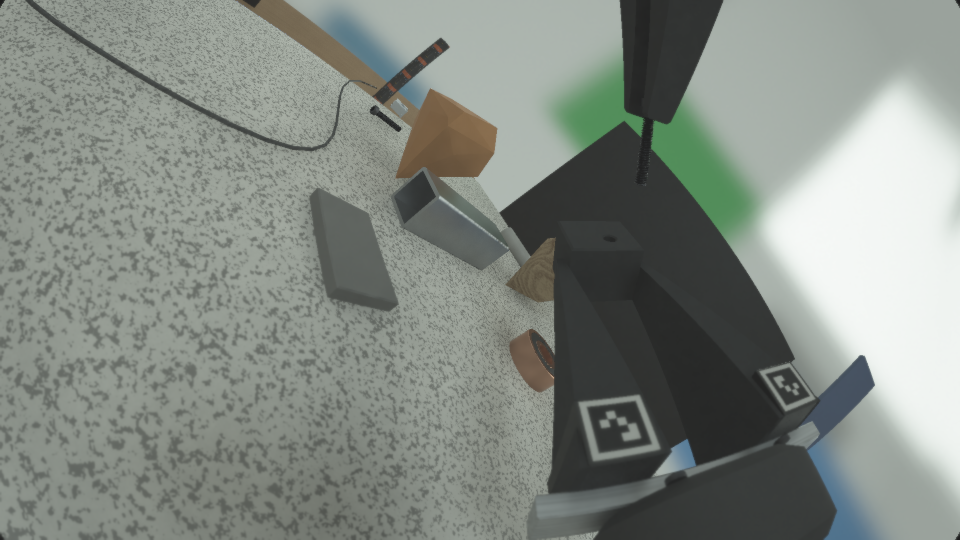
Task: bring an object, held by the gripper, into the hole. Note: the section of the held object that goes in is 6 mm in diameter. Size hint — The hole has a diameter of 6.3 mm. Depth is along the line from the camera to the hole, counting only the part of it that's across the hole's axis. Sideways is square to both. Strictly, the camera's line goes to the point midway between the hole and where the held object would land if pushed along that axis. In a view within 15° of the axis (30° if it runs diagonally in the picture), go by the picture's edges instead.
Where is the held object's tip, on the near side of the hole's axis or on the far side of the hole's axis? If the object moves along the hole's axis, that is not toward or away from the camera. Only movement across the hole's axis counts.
far side

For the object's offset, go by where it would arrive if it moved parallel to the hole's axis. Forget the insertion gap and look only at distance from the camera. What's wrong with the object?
Too far from the camera.

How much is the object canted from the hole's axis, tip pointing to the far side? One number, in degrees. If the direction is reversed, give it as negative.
0
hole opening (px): (609, 238)
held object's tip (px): (640, 184)
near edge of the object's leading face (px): (640, 185)
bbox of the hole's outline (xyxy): [603, 235, 616, 241]
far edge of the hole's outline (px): (610, 235)
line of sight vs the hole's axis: 66°
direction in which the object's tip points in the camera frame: [0.02, 0.85, 0.52]
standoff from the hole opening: 24.0 mm
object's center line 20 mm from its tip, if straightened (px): (646, 142)
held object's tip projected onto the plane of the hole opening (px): (632, 230)
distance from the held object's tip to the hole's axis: 18.2 mm
